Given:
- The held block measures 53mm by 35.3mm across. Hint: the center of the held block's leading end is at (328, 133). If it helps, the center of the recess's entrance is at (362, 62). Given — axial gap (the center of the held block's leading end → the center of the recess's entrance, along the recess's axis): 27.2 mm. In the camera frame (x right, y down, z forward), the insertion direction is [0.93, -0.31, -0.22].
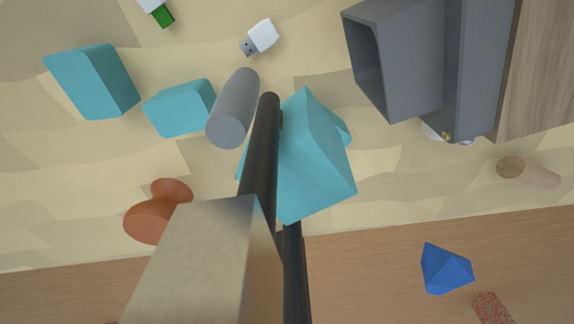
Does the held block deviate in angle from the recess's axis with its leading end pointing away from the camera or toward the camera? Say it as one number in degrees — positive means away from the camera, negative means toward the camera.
-9

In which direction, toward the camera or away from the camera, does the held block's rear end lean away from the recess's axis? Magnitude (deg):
Away, 9°

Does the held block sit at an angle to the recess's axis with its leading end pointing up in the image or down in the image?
Up

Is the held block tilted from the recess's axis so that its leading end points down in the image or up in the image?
Up

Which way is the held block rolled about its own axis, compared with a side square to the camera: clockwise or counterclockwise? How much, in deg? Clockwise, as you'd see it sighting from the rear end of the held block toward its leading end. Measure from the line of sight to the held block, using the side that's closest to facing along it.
Clockwise, 28°

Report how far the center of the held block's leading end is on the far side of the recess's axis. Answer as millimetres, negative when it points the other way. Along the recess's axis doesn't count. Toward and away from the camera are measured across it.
-27.8

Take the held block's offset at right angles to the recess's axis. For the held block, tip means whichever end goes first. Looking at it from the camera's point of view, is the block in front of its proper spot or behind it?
front

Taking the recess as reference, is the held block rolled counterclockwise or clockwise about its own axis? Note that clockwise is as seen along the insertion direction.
Counterclockwise

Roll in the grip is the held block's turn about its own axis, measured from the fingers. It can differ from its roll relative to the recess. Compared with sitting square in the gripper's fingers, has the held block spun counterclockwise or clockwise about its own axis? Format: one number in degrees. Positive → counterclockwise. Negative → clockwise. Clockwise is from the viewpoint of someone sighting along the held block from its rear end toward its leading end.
2
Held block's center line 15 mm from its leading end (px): (301, 149)
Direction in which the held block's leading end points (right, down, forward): [0.79, -0.47, -0.39]
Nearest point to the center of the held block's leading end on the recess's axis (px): (311, 82)
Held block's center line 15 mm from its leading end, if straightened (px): (297, 144)
